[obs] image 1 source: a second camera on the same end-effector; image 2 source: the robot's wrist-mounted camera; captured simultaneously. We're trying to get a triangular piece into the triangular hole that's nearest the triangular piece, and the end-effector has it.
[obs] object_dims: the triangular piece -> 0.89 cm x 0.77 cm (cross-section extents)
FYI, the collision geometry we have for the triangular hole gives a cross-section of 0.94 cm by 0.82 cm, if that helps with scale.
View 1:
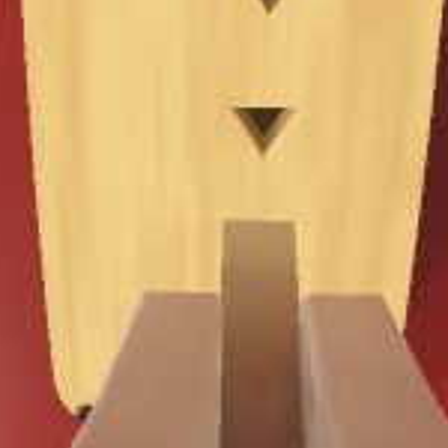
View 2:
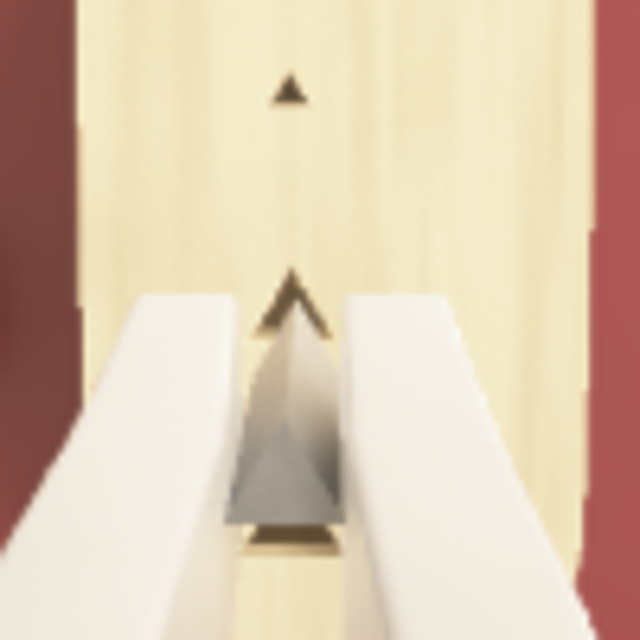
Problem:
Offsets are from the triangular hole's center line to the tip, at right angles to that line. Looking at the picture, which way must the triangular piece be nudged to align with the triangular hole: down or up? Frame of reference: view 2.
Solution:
Down
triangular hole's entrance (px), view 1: (265, 125)
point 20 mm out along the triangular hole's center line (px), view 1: (267, 203)

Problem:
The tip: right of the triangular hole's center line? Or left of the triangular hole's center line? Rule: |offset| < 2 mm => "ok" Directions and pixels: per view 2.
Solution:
ok

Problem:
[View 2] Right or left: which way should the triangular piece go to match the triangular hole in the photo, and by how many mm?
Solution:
Left, 1.2 mm
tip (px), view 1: (258, 236)
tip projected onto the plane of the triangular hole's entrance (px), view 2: (301, 306)
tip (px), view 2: (297, 350)
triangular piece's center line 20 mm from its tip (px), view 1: (259, 341)
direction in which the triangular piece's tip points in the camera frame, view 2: [0.00, -0.06, 1.00]
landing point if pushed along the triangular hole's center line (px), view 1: (256, 131)
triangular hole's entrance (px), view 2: (290, 315)
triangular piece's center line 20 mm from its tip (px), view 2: (292, 395)

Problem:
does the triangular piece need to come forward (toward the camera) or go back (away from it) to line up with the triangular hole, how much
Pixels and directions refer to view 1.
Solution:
forward, 1.0 mm
